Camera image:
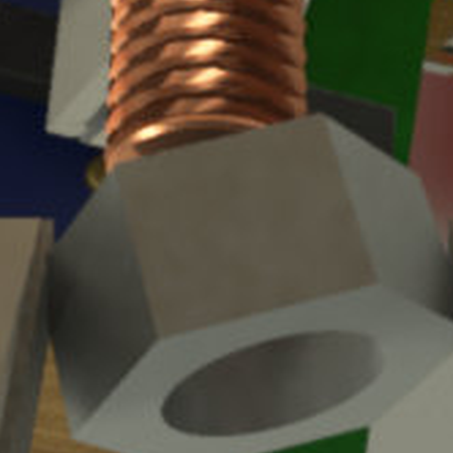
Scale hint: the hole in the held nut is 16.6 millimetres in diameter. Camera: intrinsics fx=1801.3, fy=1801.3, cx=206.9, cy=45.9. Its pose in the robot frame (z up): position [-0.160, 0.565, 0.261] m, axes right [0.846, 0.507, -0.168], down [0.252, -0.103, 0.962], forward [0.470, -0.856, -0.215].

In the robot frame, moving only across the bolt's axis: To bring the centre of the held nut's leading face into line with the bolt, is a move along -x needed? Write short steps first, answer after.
Move right ≈ -1.7 mm, along [0.84, 0.51, -0.16]
Move to the far side ≈ 0.0 mm, along [0.53, -0.77, 0.34]
x: -1.7 × 0.84 + 0.0 × 0.53 = -1.4 mm
Answer: yes
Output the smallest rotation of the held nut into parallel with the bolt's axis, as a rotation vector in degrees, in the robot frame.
[8, -11, 5]
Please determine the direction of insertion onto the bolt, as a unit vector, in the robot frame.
[0.05, -0.37, -0.93]
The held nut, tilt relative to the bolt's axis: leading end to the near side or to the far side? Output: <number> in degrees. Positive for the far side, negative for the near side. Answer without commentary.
0
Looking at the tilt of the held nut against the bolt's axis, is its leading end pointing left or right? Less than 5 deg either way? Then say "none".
left
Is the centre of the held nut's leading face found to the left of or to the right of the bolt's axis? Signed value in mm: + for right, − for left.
1.7
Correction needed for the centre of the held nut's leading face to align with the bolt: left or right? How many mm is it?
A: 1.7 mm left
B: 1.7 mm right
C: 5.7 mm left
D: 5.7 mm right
A
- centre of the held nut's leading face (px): [228, 220]
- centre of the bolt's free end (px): [206, 176]
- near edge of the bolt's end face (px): [206, 127]
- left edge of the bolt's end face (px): [111, 175]
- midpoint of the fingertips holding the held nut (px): [251, 254]
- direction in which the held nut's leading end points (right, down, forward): [-0.24, -0.81, 0.53]
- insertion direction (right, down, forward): [0.01, -0.84, 0.54]
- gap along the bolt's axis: 3.8 mm
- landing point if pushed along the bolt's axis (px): [228, 176]
